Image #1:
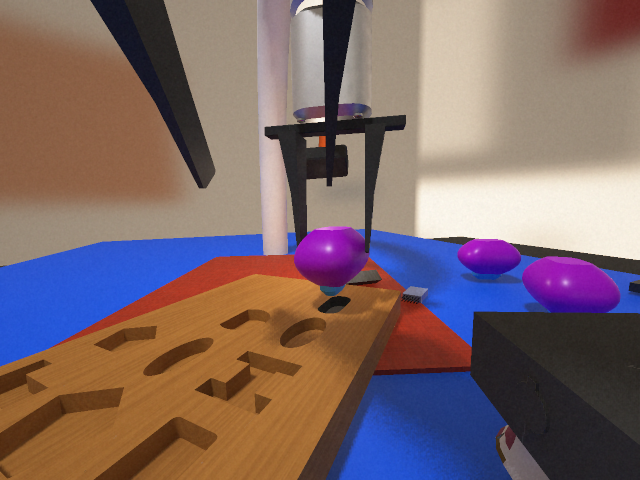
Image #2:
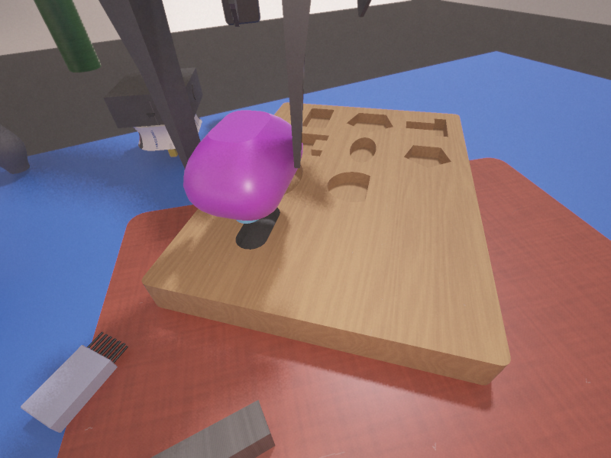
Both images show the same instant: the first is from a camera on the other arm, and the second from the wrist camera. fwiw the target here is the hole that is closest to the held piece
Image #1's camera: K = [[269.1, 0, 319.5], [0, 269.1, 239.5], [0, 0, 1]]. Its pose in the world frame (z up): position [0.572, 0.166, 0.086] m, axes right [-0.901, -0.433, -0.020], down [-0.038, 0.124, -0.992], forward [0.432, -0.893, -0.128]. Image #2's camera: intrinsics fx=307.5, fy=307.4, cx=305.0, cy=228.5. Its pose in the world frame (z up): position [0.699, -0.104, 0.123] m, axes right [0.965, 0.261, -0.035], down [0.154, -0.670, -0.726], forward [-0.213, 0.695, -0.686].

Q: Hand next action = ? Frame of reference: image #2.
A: It's lined up and straight, so slide it straight in.
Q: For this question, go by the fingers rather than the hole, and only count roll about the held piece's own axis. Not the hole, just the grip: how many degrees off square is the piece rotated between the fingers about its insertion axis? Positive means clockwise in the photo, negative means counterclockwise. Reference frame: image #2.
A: 13.6°
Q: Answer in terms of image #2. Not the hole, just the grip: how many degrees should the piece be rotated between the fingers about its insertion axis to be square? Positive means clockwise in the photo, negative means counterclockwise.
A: -13.6°
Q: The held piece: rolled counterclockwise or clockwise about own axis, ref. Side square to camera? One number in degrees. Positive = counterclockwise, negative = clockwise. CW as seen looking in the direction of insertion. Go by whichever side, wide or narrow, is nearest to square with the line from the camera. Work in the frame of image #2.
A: -28.4
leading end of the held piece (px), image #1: (334, 291)
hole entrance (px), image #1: (334, 304)
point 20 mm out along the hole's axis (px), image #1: (334, 276)
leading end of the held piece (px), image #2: (256, 210)
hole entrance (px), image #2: (258, 225)
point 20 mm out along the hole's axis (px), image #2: (252, 193)
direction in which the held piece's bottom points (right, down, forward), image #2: [0.03, 0.73, 0.69]
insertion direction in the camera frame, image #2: [0.04, 0.73, 0.69]
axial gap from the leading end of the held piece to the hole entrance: 9.1 mm
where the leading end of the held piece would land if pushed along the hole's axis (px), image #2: (259, 223)
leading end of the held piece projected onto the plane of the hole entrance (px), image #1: (334, 304)
